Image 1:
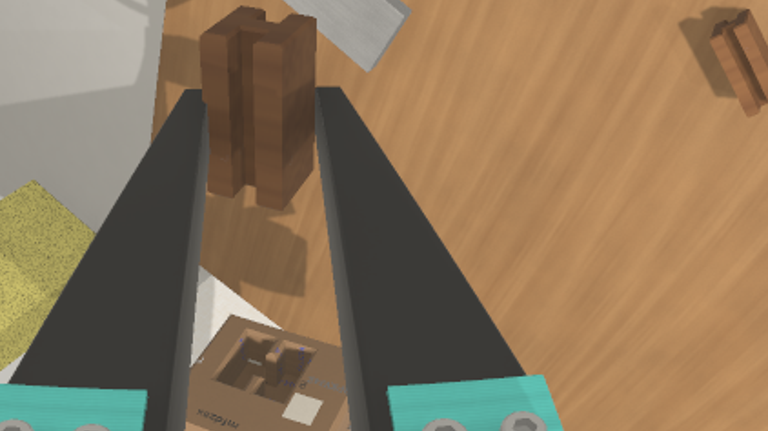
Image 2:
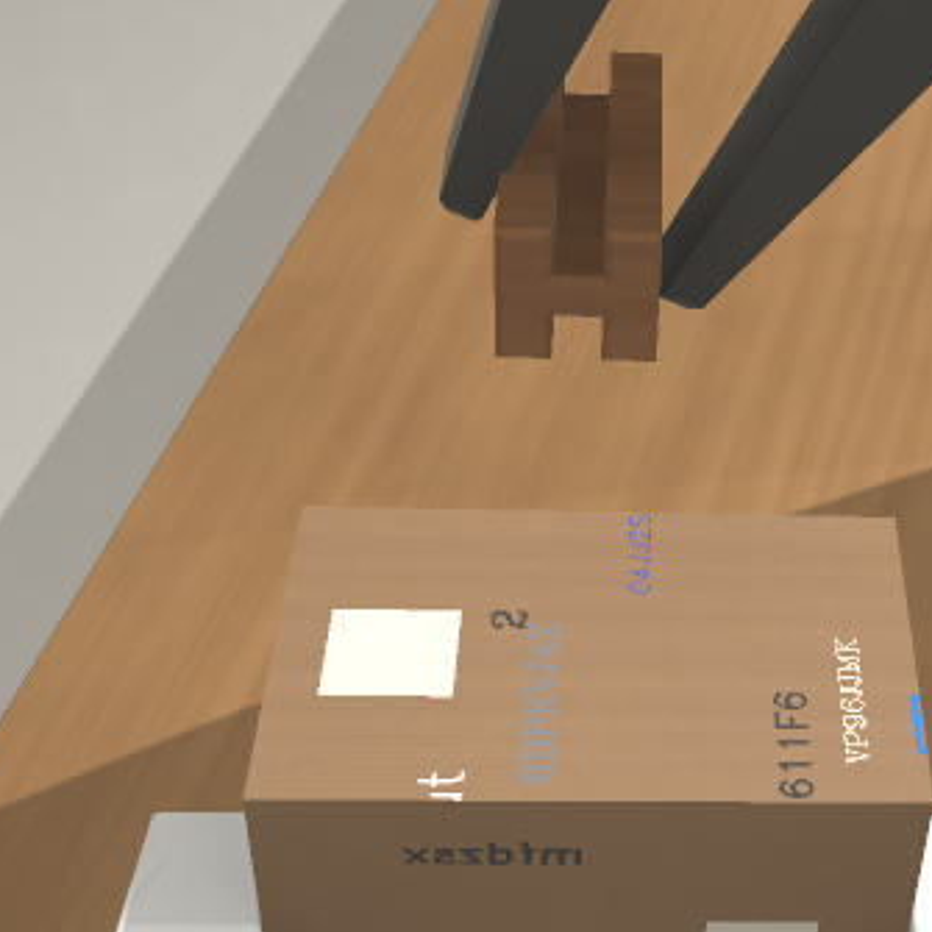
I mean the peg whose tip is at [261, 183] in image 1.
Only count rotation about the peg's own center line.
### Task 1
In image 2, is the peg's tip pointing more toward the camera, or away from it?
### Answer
Toward

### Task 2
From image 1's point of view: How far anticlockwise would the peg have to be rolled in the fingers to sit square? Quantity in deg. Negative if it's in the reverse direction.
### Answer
25

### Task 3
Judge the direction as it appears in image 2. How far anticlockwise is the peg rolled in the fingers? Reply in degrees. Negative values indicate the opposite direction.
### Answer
25
